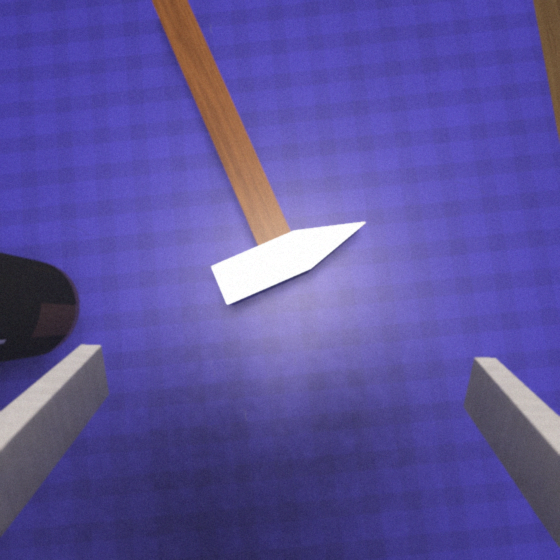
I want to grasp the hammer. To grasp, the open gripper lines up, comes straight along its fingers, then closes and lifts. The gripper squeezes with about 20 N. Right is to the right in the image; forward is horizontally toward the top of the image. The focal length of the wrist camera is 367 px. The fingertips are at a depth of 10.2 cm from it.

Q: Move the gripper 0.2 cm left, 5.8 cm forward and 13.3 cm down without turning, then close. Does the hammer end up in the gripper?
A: Yes
